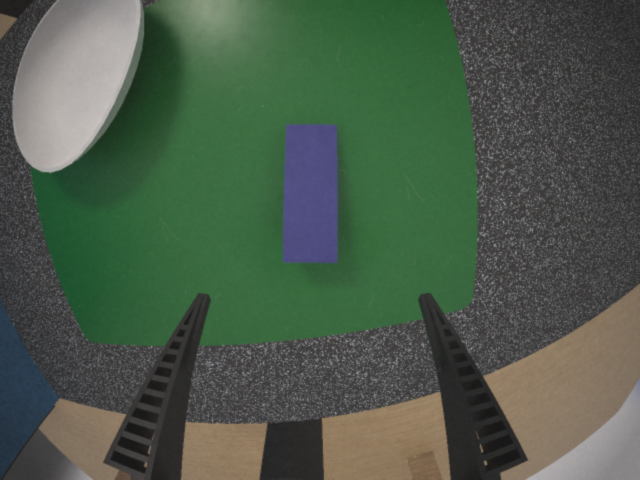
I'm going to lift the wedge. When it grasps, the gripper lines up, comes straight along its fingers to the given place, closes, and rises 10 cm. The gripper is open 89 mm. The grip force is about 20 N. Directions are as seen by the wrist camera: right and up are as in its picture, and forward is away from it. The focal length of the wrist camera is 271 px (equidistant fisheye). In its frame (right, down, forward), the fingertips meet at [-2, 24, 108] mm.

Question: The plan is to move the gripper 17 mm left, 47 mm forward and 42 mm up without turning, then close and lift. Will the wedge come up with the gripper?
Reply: Yes.

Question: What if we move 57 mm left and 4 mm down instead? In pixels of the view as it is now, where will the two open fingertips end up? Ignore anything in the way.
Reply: [113, 295] and [283, 308]

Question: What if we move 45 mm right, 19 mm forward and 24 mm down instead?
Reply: [316, 339] and [476, 327]

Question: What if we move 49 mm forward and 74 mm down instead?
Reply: [249, 388] and [383, 388]

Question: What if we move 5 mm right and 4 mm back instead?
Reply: [216, 299] and [432, 297]

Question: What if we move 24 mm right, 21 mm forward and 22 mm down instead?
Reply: [274, 331] and [443, 325]

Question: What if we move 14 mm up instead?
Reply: [208, 264] and [420, 264]

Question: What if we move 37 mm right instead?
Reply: [295, 299] and [488, 291]
